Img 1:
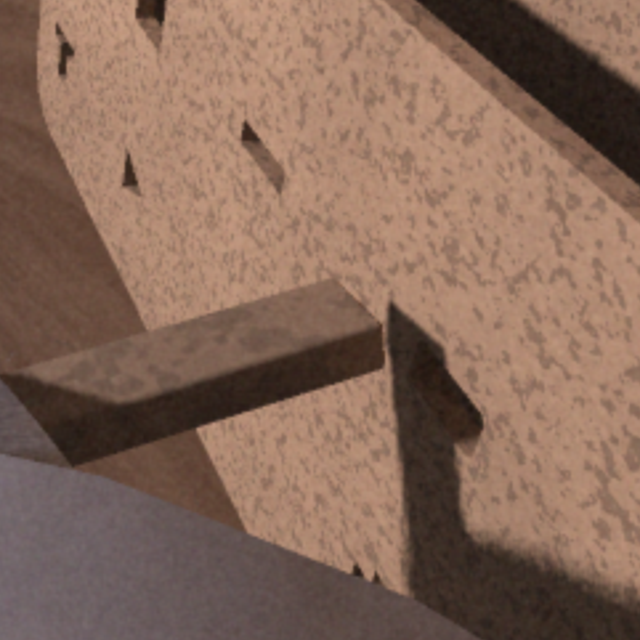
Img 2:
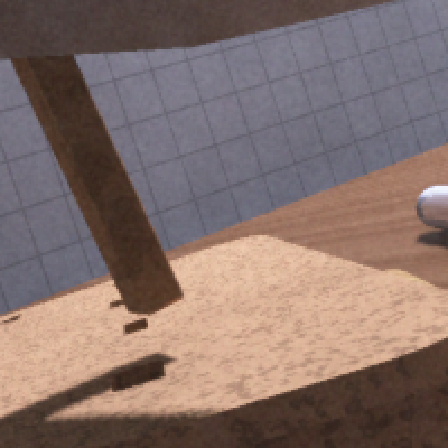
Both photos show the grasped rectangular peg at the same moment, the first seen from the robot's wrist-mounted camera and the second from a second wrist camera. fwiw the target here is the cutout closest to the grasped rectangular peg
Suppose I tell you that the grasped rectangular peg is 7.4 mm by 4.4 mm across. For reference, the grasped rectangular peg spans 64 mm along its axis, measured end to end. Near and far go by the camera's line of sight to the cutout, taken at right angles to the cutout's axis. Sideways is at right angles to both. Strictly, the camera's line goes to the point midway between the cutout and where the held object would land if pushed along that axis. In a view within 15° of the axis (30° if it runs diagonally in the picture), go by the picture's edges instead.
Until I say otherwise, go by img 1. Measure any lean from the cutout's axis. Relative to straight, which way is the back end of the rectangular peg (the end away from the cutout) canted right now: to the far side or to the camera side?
Far side
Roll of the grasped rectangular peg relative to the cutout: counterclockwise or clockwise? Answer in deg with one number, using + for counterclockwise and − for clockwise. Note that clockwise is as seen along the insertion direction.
15.9
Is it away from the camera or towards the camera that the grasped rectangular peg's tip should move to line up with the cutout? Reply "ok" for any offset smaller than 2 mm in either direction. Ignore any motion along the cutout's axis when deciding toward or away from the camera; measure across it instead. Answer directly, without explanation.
ok
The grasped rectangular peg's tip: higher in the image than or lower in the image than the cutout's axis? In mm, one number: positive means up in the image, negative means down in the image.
7
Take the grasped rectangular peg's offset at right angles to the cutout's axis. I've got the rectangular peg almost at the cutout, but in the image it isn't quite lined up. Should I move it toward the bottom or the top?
bottom
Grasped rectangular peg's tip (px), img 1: (360, 320)
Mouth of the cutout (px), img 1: (444, 397)
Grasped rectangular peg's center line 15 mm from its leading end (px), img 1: (195, 370)
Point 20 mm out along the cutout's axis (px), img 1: (222, 452)
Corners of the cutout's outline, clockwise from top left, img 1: (420, 335), (486, 419), (470, 463), (407, 377)
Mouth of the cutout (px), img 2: (138, 375)
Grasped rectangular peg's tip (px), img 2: (156, 306)
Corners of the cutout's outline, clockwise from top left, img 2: (113, 374), (162, 358), (166, 376), (111, 393)
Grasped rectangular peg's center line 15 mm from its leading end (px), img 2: (93, 170)
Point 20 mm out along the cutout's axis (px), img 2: (69, 173)
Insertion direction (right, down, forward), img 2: [0.32, 0.94, 0.05]
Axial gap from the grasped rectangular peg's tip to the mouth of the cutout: 5 mm
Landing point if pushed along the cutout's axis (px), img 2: (171, 352)
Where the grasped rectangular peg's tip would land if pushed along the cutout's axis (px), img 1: (409, 309)
